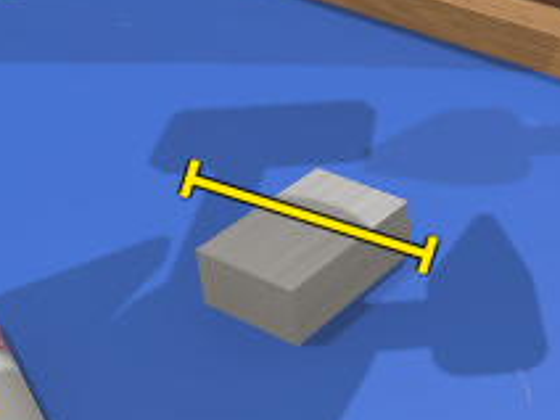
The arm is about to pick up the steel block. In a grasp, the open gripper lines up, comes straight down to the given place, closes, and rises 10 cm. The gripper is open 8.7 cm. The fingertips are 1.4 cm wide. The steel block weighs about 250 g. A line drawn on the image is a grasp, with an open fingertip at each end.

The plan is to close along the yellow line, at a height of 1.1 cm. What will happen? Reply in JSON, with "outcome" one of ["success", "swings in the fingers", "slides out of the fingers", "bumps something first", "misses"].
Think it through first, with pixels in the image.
Open fingertips: (189, 178) and (427, 254)
Way in: clear.
The fingers overlap it by 0.7 cm from their tips.
Width at the pads: 3.5 cm
Once gripped, the pads press on it about 5° from head-on.
Weight: about 250 g
Center of mass: (308, 251), 1.2 cm horizontally from the middle of where it's gripped
The pads can hold that.
Answer: {"outcome": "success"}
